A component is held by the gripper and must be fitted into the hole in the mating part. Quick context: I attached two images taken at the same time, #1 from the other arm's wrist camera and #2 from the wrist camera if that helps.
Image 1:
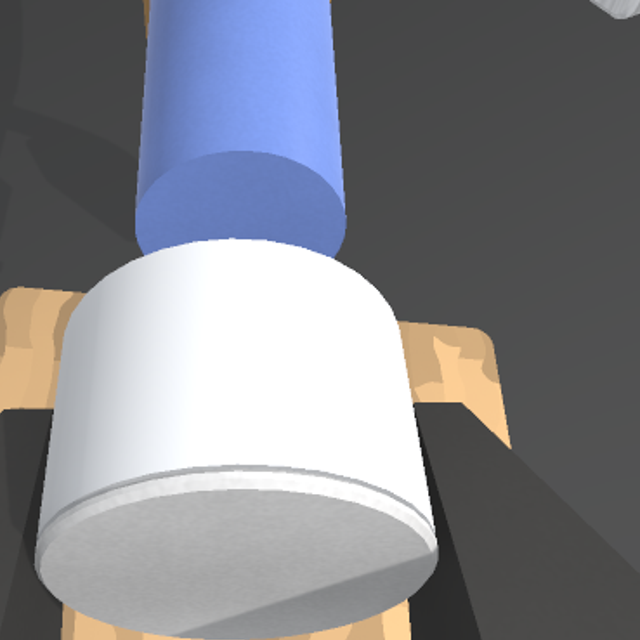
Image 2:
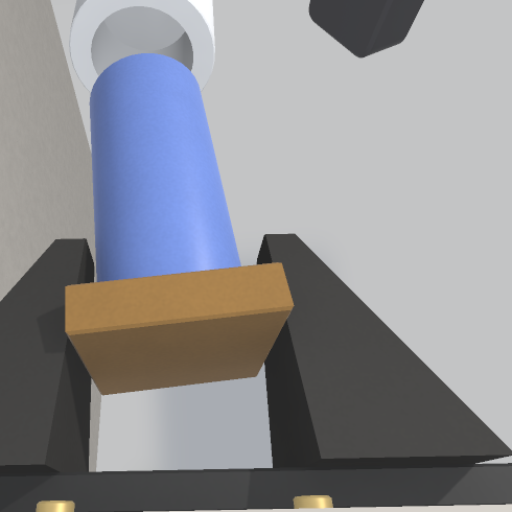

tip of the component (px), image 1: (240, 233)
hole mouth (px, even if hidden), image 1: (231, 366)
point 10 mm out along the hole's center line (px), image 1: (230, 311)
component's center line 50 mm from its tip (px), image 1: (239, 10)
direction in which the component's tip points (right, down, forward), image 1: [-0.01, 0.92, -0.39]
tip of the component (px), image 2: (146, 106)
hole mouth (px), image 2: (142, 58)
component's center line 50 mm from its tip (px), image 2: (165, 252)
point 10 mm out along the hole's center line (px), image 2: (140, 79)
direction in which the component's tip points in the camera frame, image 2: [-0.12, -0.86, 0.49]
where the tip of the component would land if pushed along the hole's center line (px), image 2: (149, 54)
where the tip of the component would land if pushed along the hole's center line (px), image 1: (244, 355)

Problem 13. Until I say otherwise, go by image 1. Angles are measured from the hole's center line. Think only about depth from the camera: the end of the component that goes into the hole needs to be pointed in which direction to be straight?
Toward the camera

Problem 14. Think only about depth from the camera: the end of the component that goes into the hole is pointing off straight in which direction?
Away from the camera

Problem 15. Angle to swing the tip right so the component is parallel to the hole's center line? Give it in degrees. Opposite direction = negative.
1

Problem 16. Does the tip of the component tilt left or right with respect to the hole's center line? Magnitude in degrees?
left, 1 degree

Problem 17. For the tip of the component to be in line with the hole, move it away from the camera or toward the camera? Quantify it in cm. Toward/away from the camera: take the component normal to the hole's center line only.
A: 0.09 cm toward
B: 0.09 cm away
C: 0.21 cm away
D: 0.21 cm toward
C
